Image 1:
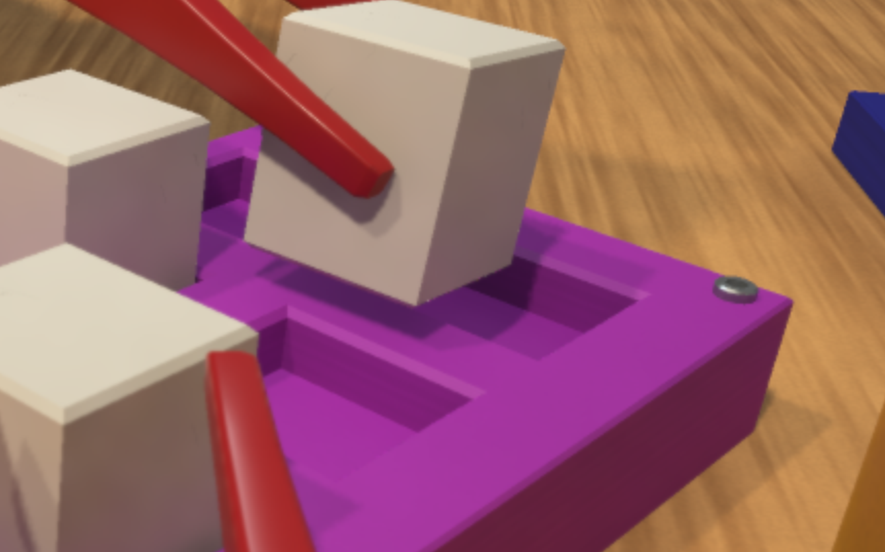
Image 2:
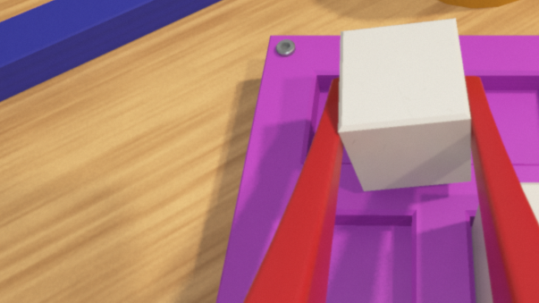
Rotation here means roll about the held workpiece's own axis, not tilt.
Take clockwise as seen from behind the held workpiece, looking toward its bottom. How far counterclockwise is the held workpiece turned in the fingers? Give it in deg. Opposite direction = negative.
+3

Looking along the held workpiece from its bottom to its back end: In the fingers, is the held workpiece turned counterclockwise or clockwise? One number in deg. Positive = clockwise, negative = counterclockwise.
+3

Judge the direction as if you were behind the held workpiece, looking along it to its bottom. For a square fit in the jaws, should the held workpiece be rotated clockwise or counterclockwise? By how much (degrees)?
clockwise, 3 degrees

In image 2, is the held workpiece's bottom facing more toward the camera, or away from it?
away

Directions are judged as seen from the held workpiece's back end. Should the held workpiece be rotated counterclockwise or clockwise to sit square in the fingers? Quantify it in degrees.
clockwise, 3 degrees
